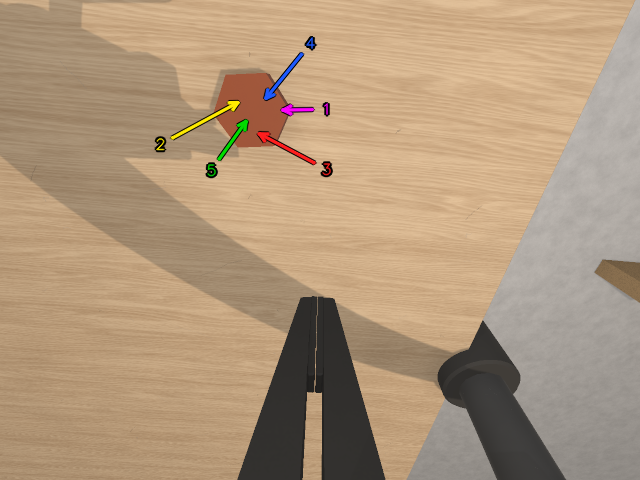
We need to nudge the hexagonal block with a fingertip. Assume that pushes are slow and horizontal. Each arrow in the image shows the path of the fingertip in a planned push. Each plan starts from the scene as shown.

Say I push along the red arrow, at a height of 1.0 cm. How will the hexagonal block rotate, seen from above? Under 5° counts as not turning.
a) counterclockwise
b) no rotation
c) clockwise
c

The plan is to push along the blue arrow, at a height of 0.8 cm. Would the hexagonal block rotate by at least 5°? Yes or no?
No

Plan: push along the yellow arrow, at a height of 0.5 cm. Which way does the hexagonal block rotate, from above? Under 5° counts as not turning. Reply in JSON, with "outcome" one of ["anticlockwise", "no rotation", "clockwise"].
{"outcome": "clockwise"}
